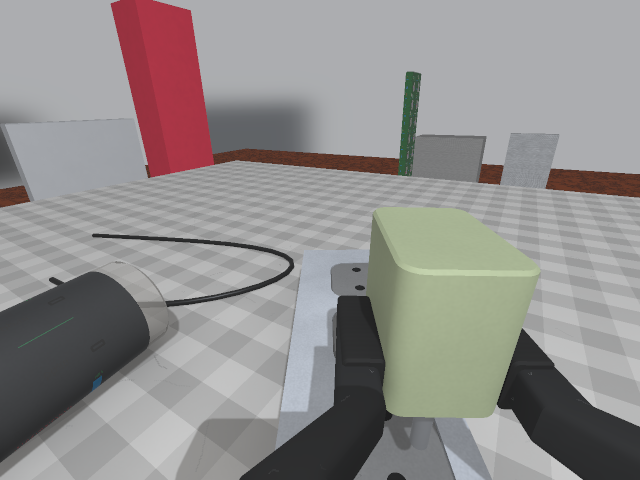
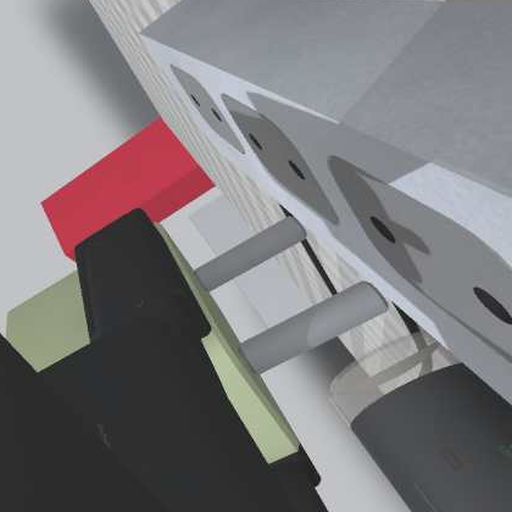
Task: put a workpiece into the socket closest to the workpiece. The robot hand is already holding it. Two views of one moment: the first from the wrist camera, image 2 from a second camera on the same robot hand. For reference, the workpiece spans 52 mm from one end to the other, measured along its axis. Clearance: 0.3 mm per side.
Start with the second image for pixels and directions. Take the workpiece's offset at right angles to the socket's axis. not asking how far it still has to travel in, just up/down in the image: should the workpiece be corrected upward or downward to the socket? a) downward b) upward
a

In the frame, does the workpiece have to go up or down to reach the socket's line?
It has to go down in the frame.

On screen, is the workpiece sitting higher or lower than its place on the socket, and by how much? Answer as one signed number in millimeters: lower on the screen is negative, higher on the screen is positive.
+6.6 mm
